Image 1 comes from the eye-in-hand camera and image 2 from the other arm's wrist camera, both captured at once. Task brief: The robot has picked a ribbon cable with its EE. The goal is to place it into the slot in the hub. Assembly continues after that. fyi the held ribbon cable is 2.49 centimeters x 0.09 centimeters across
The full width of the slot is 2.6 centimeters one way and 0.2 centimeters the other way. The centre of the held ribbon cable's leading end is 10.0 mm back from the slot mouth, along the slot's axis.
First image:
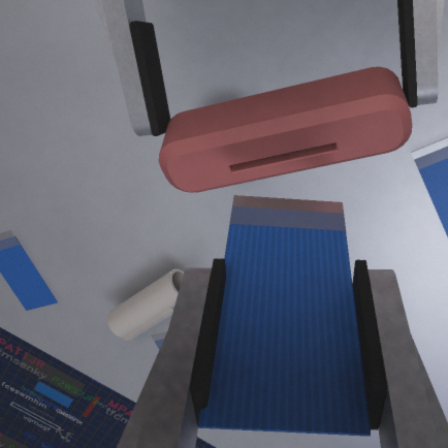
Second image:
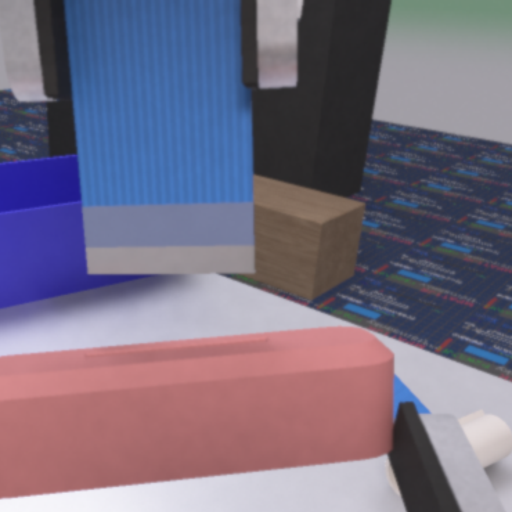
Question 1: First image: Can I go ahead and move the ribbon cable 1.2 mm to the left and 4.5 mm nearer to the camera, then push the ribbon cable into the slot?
Not yet. Tilt the ribbon cable's back end 3 degrees further from the camera, pivoting on its leading end. Twist it 18 degrees anticlockwise, as seen from its back end. Then make that move, and slide it straight in.

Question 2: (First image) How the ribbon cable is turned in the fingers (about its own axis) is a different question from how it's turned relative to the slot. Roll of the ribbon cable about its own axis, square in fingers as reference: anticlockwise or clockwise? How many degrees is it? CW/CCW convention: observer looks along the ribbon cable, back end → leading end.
Clockwise, 4 degrees
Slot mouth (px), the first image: [282, 158]
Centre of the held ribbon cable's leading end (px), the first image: [288, 200]
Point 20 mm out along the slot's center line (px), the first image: [283, 215]
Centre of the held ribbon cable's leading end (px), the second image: [169, 273]
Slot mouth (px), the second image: [178, 346]
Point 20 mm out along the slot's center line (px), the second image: [168, 205]
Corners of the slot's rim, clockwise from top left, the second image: [86, 353], [265, 337], [268, 340], [86, 356]
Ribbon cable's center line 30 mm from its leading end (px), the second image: [157, 53]
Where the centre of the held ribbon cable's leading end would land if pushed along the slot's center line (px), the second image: [174, 339]
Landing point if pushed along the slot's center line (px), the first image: [287, 173]
